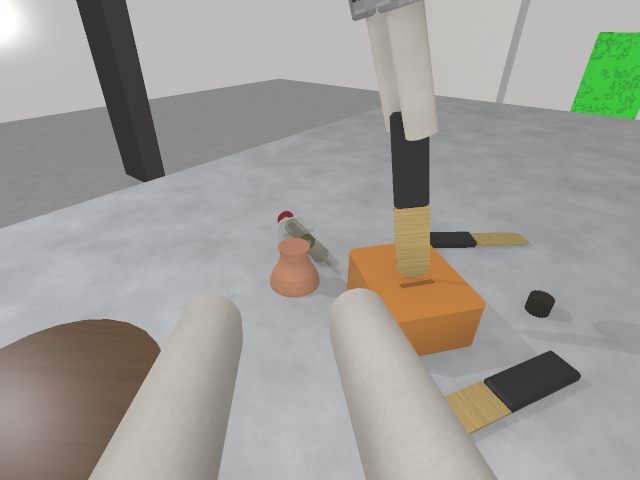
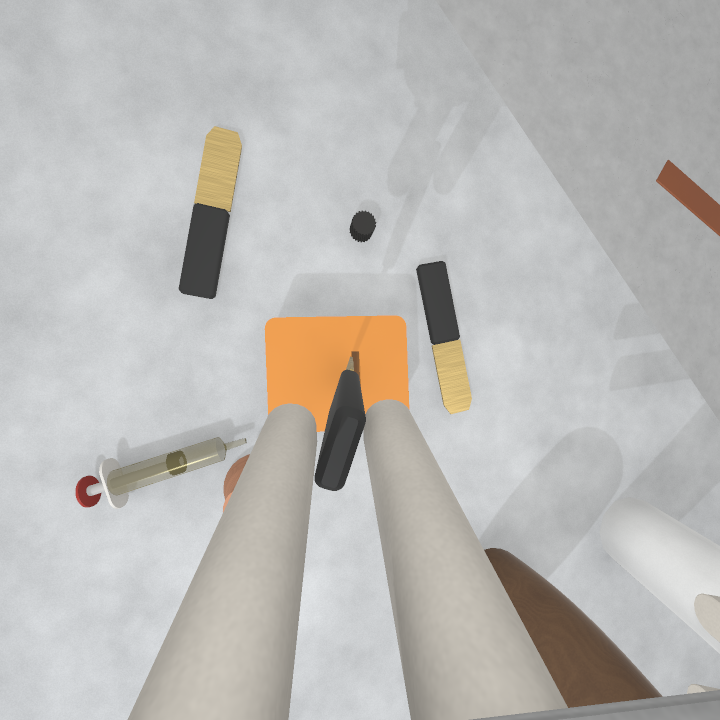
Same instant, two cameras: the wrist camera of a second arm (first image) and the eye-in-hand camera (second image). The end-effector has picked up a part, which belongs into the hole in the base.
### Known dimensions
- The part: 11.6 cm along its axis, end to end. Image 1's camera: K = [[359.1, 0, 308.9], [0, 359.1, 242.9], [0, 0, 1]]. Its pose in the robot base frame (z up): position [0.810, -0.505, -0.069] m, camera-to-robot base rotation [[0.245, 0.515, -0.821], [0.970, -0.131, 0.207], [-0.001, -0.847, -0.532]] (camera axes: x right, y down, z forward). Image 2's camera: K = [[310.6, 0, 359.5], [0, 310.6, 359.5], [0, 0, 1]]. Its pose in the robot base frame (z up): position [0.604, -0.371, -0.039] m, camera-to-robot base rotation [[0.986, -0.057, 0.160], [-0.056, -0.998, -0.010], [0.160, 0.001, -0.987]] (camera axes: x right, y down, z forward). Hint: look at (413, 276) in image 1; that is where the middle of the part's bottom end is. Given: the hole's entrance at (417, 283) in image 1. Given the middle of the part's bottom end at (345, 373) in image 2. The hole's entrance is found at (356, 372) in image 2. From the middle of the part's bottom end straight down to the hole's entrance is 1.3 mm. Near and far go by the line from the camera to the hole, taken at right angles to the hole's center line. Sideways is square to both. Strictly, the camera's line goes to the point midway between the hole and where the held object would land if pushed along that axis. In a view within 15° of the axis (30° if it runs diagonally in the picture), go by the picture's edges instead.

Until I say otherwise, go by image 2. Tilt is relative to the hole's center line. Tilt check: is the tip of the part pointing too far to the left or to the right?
right
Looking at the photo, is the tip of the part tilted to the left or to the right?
To the right.
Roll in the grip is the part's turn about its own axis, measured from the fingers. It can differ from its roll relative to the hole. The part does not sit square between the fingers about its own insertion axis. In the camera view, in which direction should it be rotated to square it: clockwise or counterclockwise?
Counterclockwise
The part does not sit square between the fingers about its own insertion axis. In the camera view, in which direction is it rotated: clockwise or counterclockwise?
Clockwise
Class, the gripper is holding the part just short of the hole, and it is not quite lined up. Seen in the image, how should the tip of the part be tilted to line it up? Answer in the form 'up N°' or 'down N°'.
down 7.2°
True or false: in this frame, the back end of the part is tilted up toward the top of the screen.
False
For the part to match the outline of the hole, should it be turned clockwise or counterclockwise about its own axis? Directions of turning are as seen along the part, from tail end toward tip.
counterclockwise
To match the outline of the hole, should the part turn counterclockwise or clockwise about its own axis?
counterclockwise
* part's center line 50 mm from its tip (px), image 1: (411, 213)
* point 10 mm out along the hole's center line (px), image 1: (419, 272)
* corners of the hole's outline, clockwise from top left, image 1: (398, 283), (432, 278), (435, 282), (401, 287)
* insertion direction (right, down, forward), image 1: [0.00, 0.85, 0.53]
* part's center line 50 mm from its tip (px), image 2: (344, 391)
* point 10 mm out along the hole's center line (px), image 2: (358, 373)
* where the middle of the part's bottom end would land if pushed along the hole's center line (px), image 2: (345, 373)
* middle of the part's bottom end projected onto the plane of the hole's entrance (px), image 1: (412, 277)
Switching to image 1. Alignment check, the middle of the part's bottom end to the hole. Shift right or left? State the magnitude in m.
right, 0.004 m
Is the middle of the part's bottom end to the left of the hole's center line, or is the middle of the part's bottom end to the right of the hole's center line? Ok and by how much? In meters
left, 0.004 m
